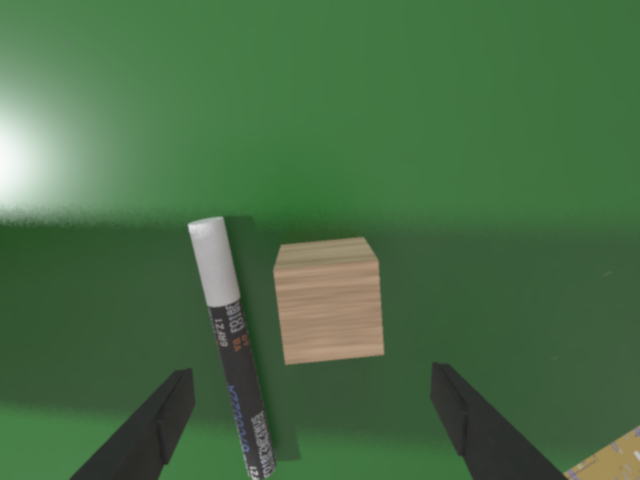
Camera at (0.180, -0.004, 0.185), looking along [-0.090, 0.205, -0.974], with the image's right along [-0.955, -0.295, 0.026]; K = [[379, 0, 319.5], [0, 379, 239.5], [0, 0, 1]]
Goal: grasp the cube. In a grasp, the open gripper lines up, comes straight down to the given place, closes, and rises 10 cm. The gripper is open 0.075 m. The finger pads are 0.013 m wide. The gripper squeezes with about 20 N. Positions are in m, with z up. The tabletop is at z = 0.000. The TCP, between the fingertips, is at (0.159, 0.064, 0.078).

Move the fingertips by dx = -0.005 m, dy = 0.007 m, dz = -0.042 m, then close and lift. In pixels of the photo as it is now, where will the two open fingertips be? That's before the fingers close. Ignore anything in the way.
(230, 344) and (405, 340)

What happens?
It's held firmly, and lifts cleanly.

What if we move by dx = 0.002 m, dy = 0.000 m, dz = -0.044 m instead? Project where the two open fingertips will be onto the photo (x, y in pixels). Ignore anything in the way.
(220, 323) and (394, 319)
